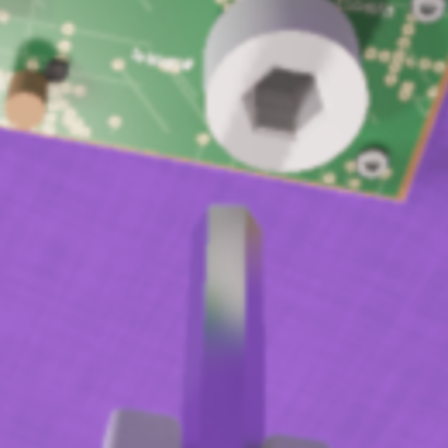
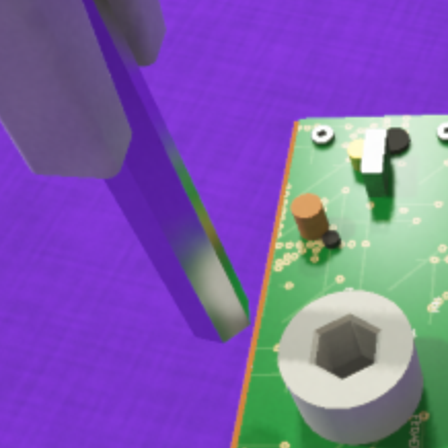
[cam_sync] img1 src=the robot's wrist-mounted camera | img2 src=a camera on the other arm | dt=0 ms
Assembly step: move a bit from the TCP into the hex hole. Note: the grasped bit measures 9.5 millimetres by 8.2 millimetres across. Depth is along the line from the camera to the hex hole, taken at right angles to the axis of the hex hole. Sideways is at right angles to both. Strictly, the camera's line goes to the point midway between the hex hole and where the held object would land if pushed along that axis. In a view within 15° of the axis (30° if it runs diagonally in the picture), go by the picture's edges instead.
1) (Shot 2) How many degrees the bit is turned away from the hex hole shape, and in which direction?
14° counterclockwise
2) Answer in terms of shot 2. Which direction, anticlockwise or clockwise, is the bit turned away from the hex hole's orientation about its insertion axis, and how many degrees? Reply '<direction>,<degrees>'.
anticlockwise,14
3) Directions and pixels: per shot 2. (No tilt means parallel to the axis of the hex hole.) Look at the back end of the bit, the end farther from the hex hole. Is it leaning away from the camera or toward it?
Away
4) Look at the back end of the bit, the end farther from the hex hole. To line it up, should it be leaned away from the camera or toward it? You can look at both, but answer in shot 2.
Toward it
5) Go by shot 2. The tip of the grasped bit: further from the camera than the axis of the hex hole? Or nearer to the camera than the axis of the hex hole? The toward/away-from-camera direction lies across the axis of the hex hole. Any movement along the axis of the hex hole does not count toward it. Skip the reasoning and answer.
Further
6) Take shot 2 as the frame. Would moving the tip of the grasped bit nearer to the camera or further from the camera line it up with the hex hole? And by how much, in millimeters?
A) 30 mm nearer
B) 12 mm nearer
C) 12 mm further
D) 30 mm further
B
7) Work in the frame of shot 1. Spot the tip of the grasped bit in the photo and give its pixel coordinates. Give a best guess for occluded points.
(227, 228)
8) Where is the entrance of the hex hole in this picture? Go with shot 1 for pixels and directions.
(286, 103)
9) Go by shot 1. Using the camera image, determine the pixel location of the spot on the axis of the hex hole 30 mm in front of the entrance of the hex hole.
(301, 238)
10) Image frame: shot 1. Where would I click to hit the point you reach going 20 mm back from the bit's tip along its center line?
(225, 321)
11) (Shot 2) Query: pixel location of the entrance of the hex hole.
(345, 347)
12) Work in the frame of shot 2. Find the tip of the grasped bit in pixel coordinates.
(223, 320)
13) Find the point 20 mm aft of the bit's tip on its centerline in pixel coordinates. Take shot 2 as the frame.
(178, 234)
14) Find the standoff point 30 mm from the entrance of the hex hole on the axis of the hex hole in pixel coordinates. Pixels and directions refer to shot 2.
(299, 222)
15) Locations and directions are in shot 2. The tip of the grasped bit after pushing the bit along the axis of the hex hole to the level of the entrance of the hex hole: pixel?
(228, 330)
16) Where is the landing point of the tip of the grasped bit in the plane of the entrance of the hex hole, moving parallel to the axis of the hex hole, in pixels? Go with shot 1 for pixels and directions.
(227, 216)
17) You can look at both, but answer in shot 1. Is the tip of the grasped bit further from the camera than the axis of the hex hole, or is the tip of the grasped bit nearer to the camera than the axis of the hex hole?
Further
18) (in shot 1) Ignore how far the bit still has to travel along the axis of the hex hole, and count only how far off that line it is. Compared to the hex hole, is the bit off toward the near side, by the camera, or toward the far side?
Toward the far side, 16 mm.
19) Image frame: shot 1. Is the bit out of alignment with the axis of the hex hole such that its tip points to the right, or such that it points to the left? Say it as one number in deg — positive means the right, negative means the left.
2
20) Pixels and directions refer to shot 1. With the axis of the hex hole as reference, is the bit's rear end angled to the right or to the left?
Left
